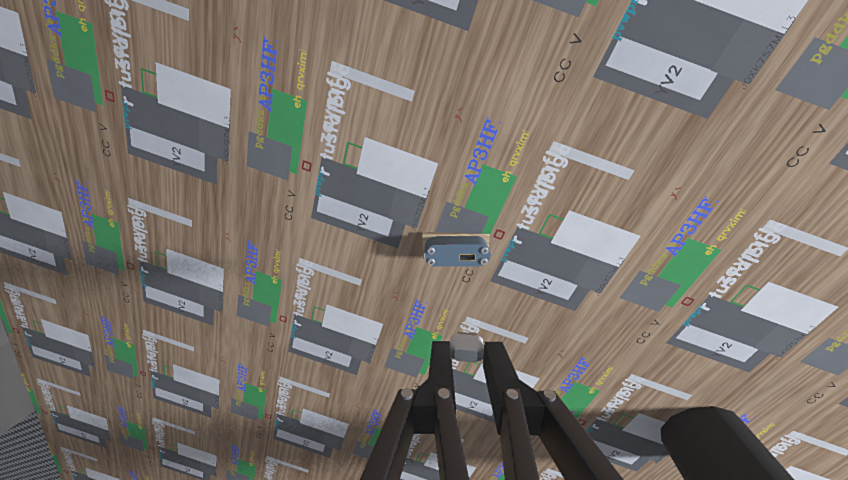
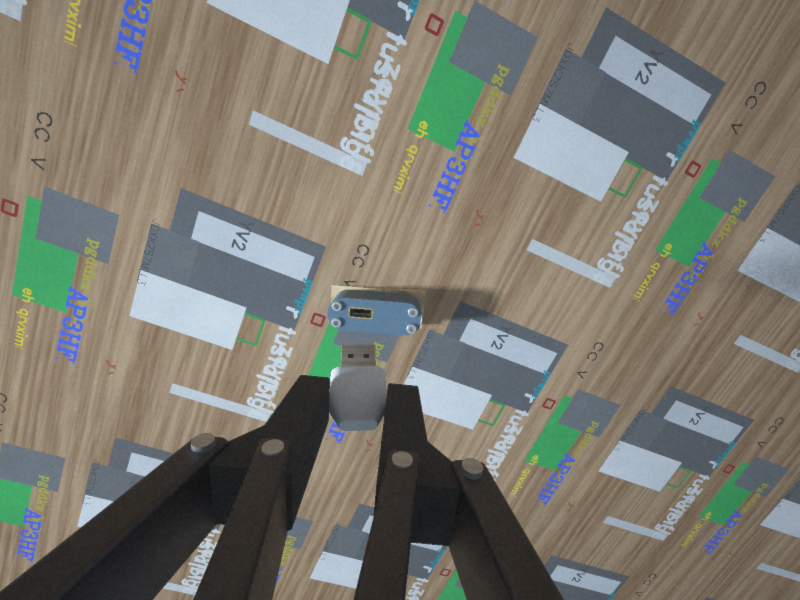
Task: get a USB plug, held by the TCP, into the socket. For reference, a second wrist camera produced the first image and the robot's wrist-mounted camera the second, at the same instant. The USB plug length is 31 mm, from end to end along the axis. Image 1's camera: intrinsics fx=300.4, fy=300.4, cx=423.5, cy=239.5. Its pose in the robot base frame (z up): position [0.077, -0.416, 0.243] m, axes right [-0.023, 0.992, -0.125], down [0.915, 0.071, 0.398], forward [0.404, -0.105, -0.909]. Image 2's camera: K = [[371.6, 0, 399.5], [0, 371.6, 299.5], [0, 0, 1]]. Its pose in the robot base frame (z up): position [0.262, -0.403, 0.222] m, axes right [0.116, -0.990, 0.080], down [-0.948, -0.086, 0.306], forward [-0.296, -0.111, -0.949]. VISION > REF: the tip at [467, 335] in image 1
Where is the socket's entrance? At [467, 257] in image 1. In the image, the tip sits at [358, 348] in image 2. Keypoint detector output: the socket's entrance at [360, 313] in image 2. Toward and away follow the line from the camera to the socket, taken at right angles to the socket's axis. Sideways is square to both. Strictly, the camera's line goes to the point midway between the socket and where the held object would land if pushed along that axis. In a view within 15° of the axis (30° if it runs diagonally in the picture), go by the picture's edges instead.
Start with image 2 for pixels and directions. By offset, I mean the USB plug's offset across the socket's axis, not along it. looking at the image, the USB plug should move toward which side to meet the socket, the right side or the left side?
the left side
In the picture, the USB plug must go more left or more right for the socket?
More left
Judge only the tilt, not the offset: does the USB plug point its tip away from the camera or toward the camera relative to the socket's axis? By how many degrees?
Toward, 20°
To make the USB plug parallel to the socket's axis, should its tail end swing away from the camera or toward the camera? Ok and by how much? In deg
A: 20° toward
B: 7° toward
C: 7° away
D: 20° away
A
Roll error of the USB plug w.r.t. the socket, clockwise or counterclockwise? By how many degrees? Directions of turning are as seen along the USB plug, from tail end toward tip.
Clockwise, 1°
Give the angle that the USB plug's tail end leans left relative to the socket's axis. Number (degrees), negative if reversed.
-14
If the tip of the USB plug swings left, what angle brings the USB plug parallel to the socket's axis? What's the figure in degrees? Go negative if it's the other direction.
-14
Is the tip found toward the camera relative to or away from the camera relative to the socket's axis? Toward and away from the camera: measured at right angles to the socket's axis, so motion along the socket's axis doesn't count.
Toward
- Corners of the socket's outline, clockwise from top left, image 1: [459, 254], [475, 254], [474, 260], [459, 260]
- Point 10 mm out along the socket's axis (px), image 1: [468, 263]
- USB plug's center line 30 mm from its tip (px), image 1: [465, 355]
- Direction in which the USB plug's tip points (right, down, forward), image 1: [0.16, -0.01, 0.99]
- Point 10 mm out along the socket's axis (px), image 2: [358, 319]
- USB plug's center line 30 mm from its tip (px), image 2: [358, 422]
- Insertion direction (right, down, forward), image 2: [0.03, -0.30, 0.95]
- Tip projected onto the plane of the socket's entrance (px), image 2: [376, 290]
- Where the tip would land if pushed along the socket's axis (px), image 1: [456, 272]
